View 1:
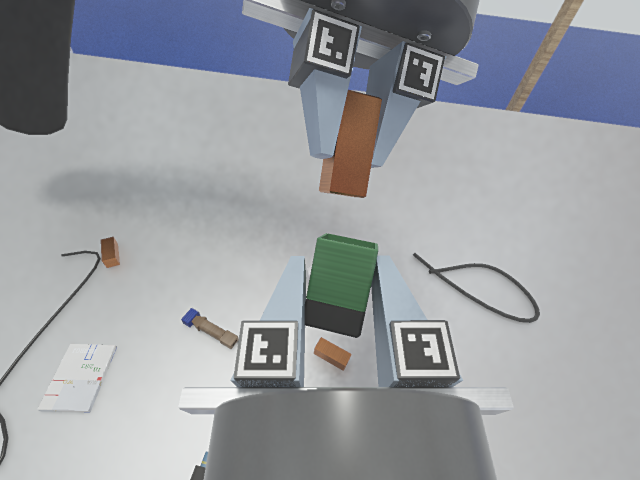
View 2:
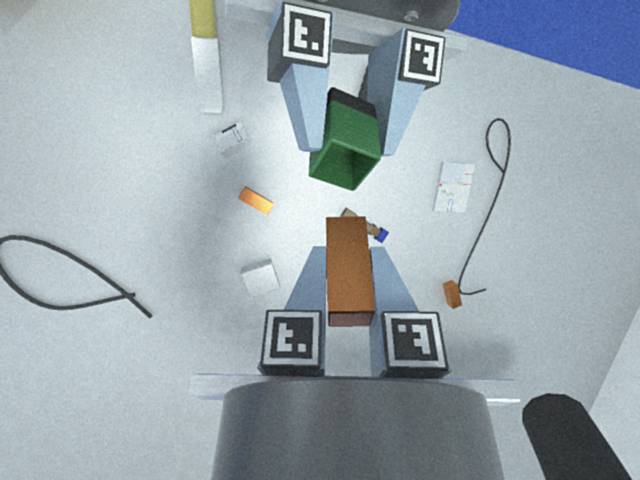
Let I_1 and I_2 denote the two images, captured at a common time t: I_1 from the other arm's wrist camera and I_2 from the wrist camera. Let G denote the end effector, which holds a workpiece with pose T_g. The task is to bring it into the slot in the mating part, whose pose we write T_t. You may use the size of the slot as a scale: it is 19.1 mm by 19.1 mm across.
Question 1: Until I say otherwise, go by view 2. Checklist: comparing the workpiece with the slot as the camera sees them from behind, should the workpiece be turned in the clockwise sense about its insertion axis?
Yes

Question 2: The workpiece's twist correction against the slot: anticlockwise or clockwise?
The twist correction is clockwise.

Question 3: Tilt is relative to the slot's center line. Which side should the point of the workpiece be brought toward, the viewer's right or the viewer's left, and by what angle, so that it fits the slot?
The viewer's right, 1.9°

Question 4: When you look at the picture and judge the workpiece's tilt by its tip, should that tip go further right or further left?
The tip should go further right.

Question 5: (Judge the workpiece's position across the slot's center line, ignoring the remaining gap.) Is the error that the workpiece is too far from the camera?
Yes

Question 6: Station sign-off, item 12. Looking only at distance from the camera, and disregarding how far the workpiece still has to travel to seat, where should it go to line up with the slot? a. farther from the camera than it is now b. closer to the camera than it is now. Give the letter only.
b

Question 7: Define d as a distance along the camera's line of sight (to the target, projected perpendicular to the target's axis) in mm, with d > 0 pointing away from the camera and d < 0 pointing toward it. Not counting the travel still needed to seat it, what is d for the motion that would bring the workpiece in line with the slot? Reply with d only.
-16.1
